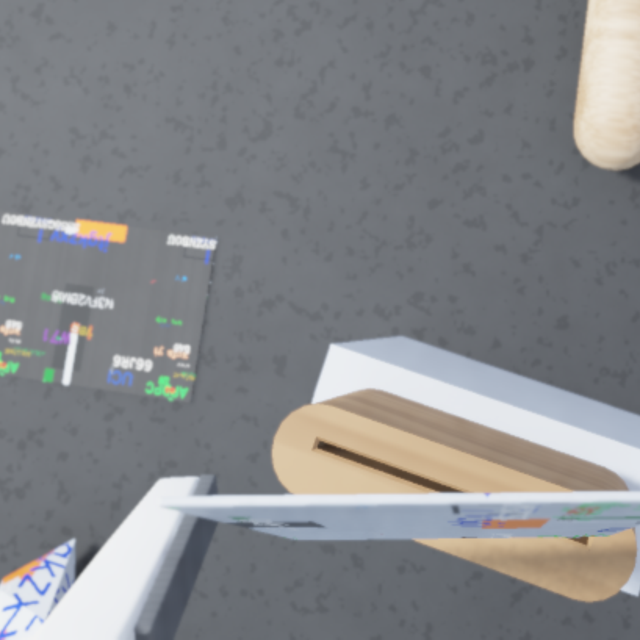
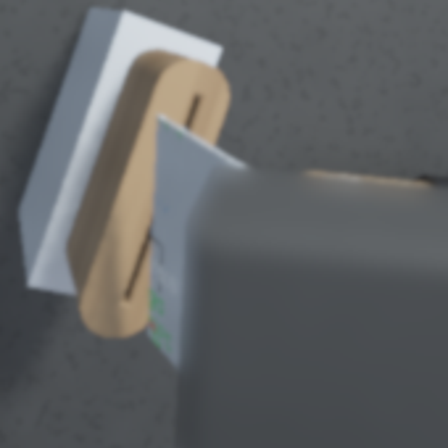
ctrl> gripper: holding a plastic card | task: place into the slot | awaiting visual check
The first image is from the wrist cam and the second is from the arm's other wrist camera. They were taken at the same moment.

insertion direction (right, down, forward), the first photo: [0.13, 0.13, 0.98]
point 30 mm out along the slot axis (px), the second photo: (190, 234)
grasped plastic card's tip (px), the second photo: (153, 228)
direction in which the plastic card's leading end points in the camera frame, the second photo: [-0.61, -0.28, 0.74]
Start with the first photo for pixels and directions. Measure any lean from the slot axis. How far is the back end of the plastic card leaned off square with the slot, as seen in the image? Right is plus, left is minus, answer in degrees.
7°
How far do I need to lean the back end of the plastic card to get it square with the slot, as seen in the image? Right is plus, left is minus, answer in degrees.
-7°
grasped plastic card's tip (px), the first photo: (452, 535)
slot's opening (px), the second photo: (162, 199)
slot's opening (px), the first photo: (449, 492)
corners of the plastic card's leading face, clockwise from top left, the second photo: (156, 121), (159, 120), (151, 327), (147, 328)
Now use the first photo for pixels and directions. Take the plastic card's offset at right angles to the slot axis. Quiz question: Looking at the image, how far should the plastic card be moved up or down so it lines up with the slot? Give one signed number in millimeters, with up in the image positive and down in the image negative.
+4.9 mm
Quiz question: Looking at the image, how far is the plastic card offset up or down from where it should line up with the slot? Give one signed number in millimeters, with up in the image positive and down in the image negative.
-4.9 mm
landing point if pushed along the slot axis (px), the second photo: (141, 211)
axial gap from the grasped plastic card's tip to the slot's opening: 14.9 mm
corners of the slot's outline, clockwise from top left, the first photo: (321, 441), (586, 536), (583, 545), (319, 449)
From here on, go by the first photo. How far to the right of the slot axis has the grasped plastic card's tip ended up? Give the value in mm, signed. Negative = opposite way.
2.8
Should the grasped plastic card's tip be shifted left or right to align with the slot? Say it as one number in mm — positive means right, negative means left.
-2.8
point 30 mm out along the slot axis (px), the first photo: (420, 523)
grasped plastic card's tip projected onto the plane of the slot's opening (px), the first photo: (464, 519)
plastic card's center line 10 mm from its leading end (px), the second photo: (172, 246)
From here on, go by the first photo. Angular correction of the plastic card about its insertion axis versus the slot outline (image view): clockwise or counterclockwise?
clockwise
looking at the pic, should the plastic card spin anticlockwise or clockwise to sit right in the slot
clockwise
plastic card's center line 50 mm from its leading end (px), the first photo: (444, 519)
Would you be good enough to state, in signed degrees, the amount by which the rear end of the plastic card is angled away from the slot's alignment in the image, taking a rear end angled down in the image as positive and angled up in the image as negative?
-14°
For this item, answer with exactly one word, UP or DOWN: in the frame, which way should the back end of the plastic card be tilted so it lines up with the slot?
DOWN
